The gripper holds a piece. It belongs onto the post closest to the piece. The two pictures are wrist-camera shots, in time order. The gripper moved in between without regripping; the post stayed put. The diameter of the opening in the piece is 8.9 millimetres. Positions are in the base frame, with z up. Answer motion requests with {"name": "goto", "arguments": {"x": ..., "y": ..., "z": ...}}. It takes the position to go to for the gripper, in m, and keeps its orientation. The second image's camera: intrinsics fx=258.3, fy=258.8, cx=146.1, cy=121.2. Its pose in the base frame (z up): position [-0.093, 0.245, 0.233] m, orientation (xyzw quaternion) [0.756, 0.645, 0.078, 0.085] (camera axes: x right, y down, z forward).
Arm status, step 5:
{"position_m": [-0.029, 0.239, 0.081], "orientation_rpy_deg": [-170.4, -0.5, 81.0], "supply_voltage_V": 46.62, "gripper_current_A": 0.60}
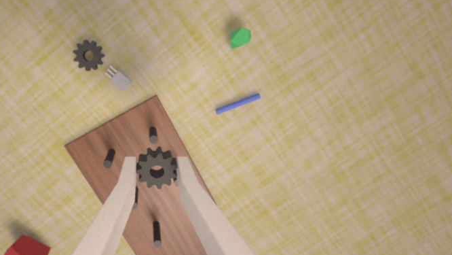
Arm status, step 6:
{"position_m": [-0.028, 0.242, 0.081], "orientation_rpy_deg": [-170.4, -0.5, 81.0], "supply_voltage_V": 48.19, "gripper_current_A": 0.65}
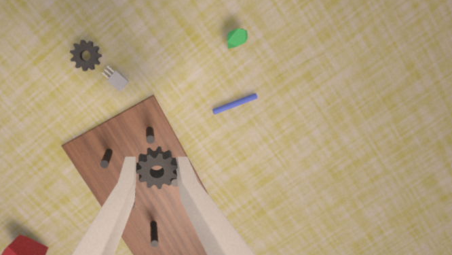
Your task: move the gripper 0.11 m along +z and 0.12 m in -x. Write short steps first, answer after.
Now at [-0.028, 0.242, 0.081]
Move by [-0.120, 0.000, 0.110]
x: -0.028 - 0.120 = -0.148
y: 0.242 + 0.000 = 0.242
z: 0.081 + 0.110 = 0.191
Answer: {"name": "goto", "arguments": {"x": -0.148, "y": 0.242, "z": 0.191}}

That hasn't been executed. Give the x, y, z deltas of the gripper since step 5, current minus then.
[0.001, 0.003, 0.000]
